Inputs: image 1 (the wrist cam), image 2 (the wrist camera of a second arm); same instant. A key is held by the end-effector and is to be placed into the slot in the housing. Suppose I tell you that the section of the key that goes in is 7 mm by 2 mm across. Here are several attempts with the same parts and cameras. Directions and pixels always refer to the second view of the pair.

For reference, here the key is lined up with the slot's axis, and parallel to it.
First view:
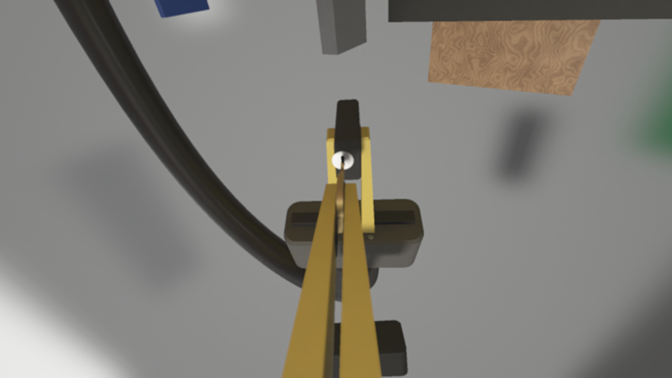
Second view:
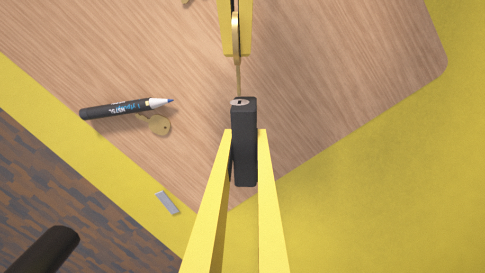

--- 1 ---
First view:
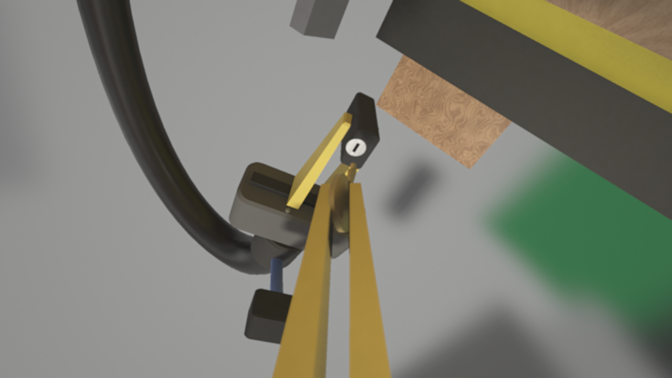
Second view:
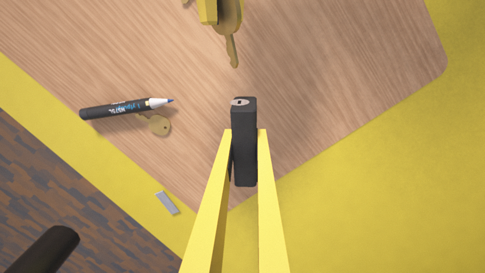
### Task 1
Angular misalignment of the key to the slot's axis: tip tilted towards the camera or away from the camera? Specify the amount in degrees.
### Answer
5° away

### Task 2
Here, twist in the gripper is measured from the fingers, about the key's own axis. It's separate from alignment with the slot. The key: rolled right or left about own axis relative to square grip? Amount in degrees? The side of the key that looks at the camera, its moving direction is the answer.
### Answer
13° right

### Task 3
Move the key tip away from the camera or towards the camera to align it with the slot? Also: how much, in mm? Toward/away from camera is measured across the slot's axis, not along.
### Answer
1.4 mm towards

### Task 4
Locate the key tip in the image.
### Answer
(235, 67)

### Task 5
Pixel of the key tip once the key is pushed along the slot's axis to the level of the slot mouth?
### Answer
(236, 101)

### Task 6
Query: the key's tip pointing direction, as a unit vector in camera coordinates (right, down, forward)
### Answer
[0.20, 0.82, 0.53]

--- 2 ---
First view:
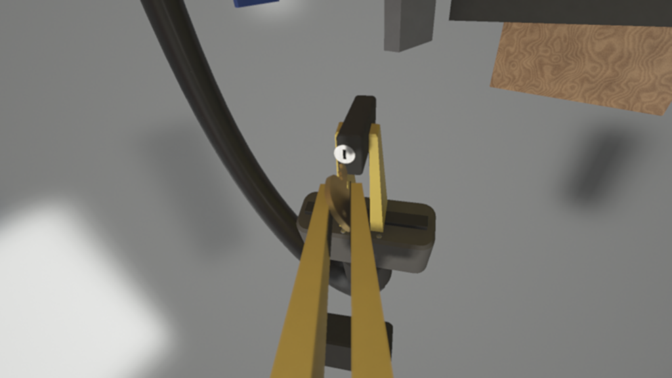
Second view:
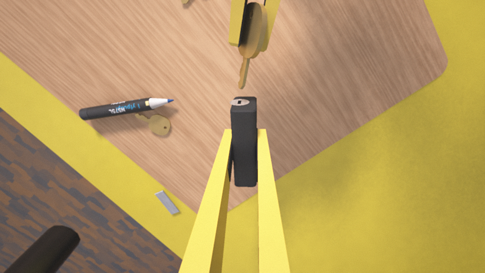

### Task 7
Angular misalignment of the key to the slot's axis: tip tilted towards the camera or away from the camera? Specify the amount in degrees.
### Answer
1° away

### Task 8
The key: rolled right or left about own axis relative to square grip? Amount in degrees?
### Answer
27° right

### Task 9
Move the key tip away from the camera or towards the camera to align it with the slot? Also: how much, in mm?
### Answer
1.4 mm away

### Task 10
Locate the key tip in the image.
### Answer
(240, 88)

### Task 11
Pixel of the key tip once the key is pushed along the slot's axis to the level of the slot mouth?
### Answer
(241, 102)

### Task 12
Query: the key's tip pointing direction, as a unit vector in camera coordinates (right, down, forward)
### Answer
[-0.18, 0.87, 0.47]

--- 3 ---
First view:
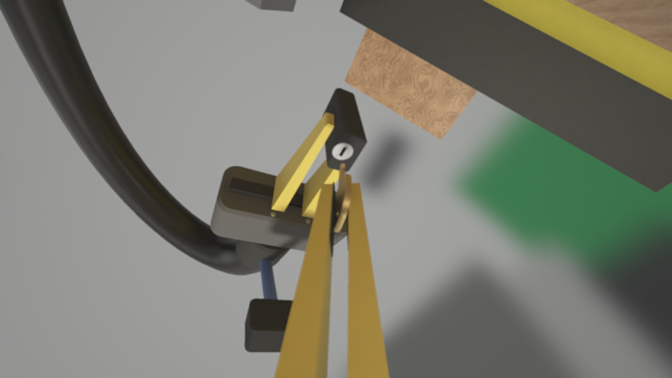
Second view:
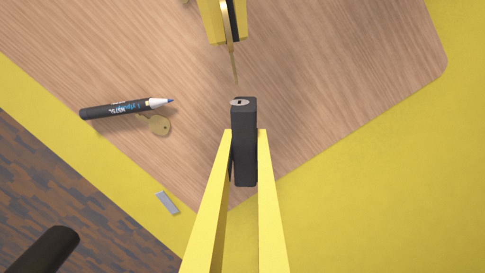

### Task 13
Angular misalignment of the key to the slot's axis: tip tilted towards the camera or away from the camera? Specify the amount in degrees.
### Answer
2° towards

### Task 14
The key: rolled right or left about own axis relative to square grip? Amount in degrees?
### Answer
19° left

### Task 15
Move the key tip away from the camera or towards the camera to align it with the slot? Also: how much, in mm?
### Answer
1.1 mm away

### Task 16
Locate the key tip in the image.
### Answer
(236, 84)

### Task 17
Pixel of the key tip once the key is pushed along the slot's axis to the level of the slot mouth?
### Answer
(237, 102)

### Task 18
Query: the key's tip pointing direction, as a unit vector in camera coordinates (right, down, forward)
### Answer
[0.18, 0.89, 0.42]

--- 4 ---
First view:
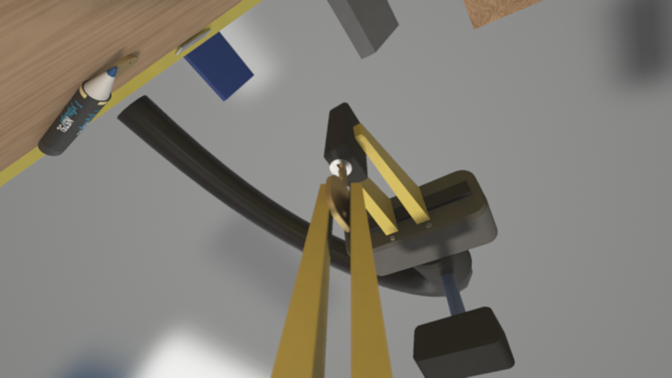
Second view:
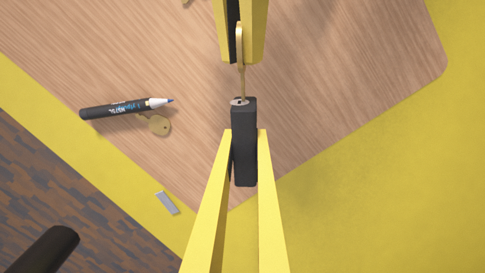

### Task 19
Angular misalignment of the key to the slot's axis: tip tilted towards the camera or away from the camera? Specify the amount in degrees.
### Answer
1° away

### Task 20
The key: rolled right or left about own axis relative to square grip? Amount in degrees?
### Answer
26° right

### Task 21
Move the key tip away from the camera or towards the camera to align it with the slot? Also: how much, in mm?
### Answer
1.5 mm towards

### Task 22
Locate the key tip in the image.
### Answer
(243, 101)

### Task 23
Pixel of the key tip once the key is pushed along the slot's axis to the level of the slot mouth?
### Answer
(243, 101)

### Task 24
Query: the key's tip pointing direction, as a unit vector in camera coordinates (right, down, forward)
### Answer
[0.03, 0.88, 0.48]

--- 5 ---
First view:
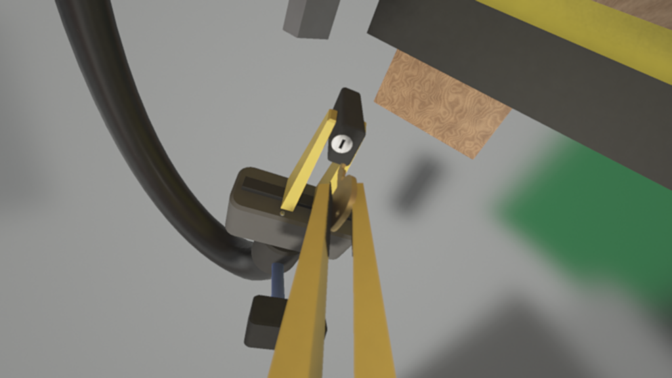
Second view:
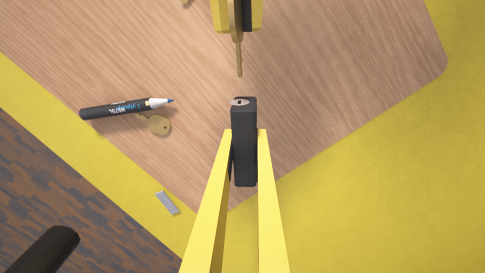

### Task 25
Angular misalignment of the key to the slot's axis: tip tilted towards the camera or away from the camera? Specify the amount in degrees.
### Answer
0°

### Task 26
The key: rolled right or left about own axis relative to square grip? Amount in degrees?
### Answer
32° left

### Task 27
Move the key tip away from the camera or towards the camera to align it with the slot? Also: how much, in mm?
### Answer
3.7 mm away

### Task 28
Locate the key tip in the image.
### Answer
(240, 76)

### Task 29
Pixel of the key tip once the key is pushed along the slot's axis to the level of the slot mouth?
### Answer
(241, 103)

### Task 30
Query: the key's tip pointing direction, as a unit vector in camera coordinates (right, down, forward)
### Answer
[0.06, 0.89, 0.46]
